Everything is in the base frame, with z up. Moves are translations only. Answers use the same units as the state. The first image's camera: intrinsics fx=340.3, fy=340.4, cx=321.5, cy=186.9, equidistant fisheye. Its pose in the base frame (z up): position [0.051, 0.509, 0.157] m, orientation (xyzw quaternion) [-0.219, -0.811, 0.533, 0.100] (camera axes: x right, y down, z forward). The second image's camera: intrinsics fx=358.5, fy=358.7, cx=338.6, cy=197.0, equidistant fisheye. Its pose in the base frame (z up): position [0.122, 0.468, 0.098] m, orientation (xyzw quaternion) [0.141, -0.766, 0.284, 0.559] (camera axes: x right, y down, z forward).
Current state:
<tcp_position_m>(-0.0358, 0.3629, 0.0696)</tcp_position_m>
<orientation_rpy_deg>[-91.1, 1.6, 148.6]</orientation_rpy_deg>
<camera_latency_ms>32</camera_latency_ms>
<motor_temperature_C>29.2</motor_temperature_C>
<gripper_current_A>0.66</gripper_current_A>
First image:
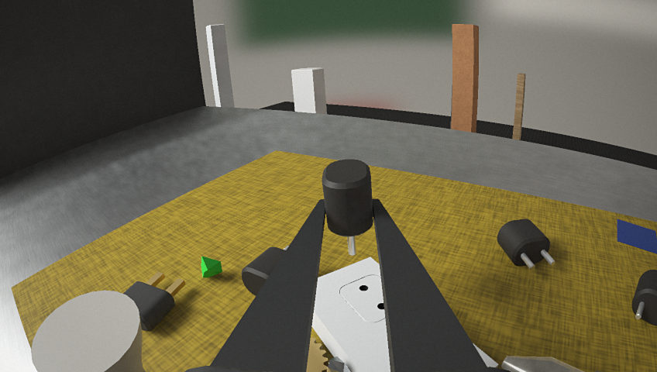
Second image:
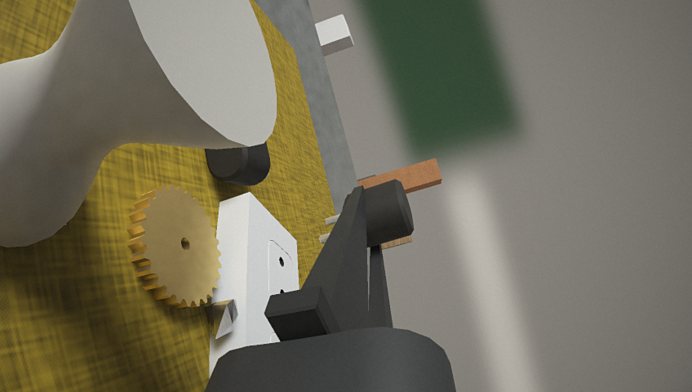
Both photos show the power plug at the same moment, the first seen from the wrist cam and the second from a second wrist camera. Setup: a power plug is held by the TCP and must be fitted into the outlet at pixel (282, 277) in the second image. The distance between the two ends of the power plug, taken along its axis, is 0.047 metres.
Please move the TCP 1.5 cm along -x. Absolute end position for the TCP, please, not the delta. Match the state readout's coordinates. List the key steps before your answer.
Now at (-0.0358, 0.3629, 0.0696)
Move by (-0.0150, 0.0000, 0.0000)
x: -0.0358 - 0.0150 = -0.0508
y: 0.3629 + 0.0000 = 0.3629
z: 0.0696 + 0.0000 = 0.0696
Answer: (-0.0508, 0.3629, 0.0696)

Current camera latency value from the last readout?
32 ms
